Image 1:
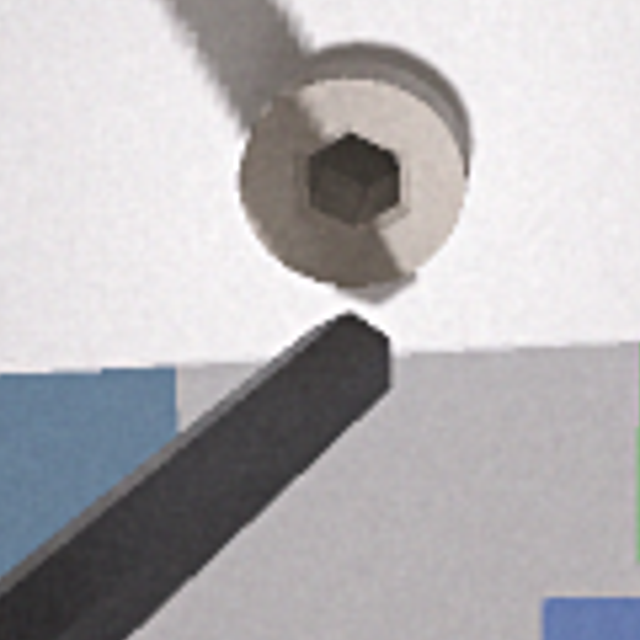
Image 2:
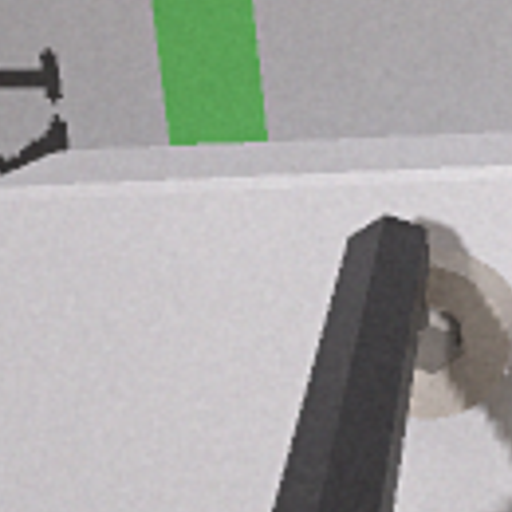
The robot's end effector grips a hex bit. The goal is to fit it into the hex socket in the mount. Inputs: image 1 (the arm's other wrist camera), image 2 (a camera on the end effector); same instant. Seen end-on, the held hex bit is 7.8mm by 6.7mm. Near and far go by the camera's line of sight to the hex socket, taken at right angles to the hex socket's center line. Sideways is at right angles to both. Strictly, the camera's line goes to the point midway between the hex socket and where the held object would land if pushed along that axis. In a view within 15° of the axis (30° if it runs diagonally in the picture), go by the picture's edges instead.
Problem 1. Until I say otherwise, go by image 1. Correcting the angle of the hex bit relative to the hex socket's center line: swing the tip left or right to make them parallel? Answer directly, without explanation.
Left
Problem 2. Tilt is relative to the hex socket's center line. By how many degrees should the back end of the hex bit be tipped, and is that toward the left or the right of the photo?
20°, toward the right.
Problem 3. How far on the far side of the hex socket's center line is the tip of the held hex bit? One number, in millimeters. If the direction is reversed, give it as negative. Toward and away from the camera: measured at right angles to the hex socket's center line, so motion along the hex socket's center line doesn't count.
11.7
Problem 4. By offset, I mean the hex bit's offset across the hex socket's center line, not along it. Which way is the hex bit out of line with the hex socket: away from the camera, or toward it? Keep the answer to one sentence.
It is out of line away from the camera.
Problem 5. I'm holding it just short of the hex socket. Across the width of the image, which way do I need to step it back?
To the left.
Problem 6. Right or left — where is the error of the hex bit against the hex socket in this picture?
Right
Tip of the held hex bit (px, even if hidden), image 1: (354, 355)
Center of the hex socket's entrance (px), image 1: (352, 184)
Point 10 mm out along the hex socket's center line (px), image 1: (336, 237)
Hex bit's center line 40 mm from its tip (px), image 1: (41, 628)
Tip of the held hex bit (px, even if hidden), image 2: (390, 248)
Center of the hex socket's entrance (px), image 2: (423, 342)
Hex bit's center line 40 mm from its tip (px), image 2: (342, 473)
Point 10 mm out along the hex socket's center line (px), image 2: (377, 388)
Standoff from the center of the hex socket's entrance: 4.3 mm
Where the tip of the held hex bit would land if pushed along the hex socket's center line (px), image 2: (409, 231)
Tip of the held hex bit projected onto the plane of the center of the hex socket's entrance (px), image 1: (360, 329)
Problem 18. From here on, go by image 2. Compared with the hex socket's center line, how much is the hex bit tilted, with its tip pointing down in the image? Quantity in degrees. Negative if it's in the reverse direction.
-16
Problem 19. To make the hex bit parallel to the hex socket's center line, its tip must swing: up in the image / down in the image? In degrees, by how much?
Down, 16°
